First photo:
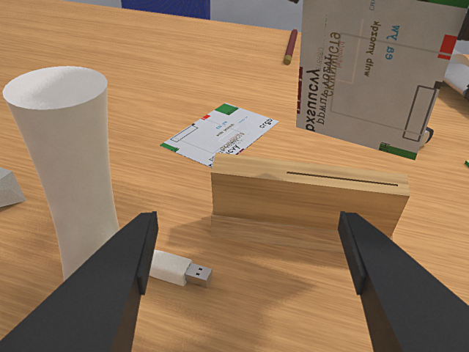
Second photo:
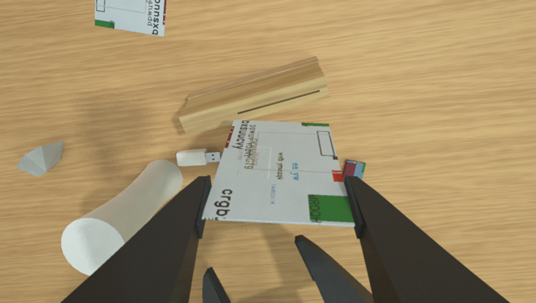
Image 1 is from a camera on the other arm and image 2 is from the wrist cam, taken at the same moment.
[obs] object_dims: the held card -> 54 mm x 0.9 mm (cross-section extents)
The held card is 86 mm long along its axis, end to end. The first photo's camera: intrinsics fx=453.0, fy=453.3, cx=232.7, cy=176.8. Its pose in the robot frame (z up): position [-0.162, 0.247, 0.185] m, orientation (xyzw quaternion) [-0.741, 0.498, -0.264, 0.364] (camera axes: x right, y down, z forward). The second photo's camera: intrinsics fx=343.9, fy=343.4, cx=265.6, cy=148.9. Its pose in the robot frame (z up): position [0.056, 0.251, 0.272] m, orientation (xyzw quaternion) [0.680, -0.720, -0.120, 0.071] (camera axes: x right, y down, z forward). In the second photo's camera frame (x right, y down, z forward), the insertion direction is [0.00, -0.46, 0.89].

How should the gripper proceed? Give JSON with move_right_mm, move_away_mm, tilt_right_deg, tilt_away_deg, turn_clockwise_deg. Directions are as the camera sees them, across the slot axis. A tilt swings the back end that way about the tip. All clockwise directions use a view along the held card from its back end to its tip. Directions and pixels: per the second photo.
{"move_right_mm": -0.7, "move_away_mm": -2.3, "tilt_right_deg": 3, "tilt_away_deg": -1, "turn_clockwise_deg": -17}

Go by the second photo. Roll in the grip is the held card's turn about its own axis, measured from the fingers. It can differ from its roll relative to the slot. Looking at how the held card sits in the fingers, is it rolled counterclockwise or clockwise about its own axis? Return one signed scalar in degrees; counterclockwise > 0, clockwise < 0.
-1
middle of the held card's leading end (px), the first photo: [353, 142]
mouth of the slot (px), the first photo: [341, 178]
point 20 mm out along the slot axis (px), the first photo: [349, 150]
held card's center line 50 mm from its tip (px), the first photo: [371, 44]
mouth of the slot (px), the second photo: [277, 102]
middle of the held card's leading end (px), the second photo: [281, 122]
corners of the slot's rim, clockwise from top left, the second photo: [238, 112], [317, 90], [318, 92], [239, 113]
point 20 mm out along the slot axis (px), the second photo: [279, 114]
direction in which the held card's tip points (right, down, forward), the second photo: [0.05, -0.48, 0.88]
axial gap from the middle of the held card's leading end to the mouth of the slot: 27.3 mm
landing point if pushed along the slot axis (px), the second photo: [279, 105]
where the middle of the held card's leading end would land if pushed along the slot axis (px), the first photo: [342, 182]

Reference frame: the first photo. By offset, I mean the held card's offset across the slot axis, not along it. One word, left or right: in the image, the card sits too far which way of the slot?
right

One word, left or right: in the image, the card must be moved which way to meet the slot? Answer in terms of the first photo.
left
